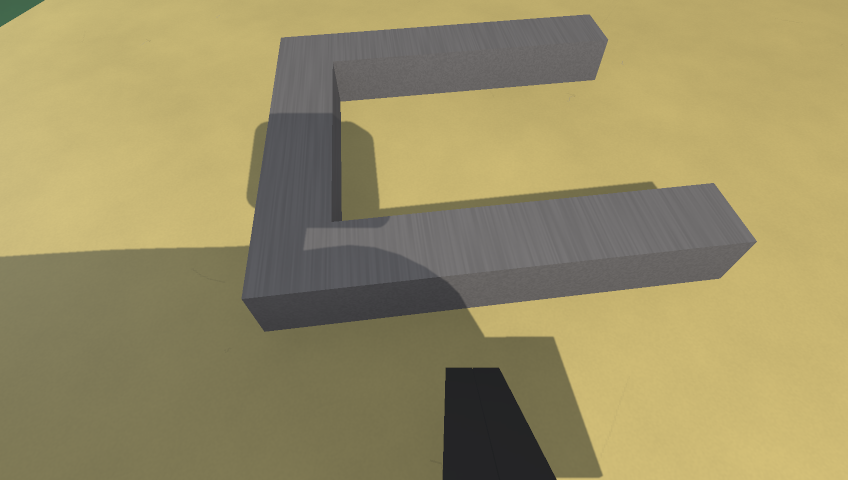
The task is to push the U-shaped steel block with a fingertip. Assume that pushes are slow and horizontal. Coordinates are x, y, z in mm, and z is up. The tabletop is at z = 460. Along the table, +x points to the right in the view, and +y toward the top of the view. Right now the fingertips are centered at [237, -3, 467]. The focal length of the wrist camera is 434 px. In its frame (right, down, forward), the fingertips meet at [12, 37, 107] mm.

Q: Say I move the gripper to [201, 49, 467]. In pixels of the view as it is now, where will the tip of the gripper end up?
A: [348, 226]

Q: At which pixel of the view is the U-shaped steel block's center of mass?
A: [426, 140]

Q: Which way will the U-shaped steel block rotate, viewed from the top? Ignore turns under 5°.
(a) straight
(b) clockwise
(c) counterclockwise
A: b
